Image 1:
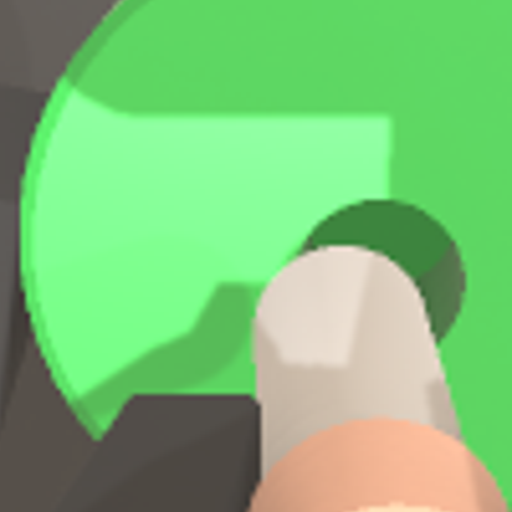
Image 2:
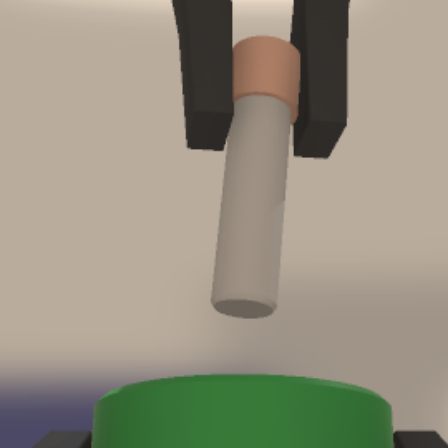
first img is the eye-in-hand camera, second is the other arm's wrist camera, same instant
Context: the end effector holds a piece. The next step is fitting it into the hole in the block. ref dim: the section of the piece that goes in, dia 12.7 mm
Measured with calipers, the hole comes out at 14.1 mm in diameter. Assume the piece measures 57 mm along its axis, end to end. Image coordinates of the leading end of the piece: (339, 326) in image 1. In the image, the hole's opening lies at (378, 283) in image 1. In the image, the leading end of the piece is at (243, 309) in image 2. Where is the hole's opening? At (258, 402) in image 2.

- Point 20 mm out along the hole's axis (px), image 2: (259, 298)
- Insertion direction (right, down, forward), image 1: [-0.04, -0.15, 0.99]
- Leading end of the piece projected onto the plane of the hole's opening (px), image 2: (242, 403)
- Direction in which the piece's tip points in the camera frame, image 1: [-0.12, -0.15, 0.98]

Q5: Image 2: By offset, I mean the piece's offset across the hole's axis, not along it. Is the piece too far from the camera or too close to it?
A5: Too far from the camera, by 1.2 mm.

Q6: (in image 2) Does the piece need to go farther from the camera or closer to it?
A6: Closer to the camera, by 1.2 mm.
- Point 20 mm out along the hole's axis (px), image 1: (375, 355)
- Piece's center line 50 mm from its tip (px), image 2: (263, 85)
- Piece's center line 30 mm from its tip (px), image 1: (363, 466)
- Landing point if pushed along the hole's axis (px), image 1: (345, 263)
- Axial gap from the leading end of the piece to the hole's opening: 18.2 mm

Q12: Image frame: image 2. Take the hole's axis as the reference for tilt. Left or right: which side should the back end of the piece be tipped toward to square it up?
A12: Left
